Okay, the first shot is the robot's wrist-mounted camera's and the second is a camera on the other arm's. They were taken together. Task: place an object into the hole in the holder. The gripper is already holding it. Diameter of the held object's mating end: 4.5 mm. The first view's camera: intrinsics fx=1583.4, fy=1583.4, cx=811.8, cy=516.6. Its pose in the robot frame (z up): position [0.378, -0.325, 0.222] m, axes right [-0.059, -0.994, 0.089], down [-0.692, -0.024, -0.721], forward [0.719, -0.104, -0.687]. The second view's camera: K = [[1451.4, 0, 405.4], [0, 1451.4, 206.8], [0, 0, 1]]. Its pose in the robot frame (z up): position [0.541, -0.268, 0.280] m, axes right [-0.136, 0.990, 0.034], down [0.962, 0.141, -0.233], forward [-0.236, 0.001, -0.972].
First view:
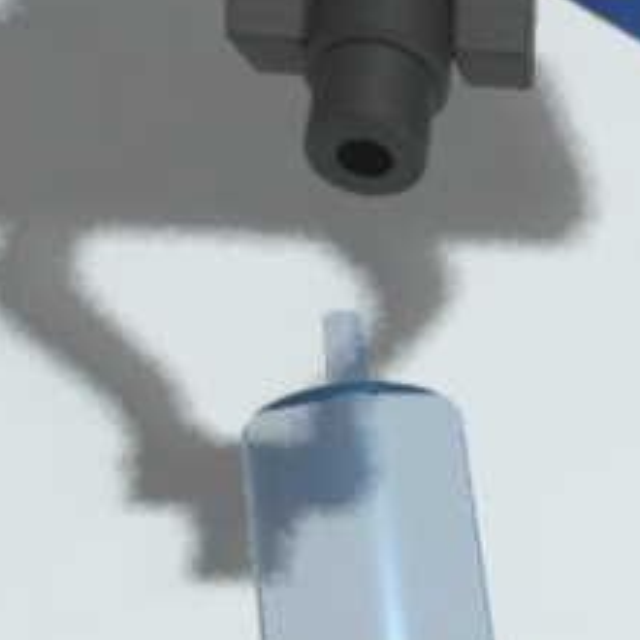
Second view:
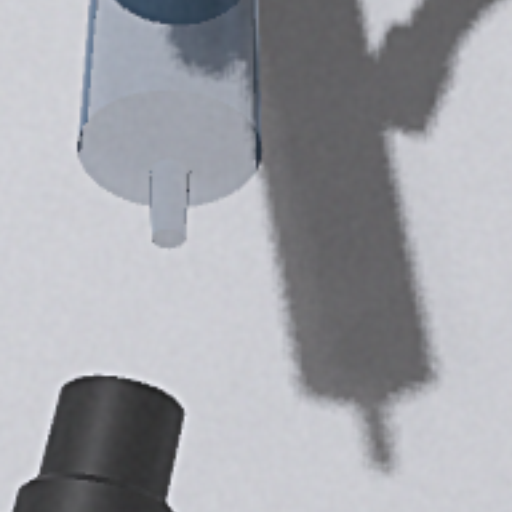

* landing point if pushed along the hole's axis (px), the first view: [363, 168]
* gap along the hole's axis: 20.0 mm
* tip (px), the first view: [341, 318]
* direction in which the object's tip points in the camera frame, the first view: [-0.20, -0.92, 0.34]
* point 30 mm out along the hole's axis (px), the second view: [181, 154]
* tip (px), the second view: [168, 238]
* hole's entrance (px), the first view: [365, 158]
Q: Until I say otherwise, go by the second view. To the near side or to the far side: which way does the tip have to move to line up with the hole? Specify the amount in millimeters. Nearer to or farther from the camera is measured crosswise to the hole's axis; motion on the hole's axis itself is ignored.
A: near side, 1.5 mm
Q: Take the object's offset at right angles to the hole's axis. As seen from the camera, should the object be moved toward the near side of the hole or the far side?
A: near
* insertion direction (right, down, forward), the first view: [-0.03, -0.87, 0.49]
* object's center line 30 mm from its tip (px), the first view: [373, 595]
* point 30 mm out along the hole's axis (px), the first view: [331, 391]
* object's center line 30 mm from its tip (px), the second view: [173, 44]
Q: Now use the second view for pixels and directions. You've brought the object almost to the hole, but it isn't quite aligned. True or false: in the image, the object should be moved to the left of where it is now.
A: True
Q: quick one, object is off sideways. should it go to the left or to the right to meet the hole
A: to the left
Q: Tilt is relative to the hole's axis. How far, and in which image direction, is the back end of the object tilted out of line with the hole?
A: 9° to the left
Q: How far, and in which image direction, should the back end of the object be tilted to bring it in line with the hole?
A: 9° to the right
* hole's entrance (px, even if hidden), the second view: [123, 399]
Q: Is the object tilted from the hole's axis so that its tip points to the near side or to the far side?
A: near side
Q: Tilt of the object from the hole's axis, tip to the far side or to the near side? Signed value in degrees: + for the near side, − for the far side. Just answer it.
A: 10
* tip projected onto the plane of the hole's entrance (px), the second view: [129, 406]
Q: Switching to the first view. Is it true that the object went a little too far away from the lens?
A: Yes
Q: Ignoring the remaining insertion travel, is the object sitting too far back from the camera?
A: Yes.
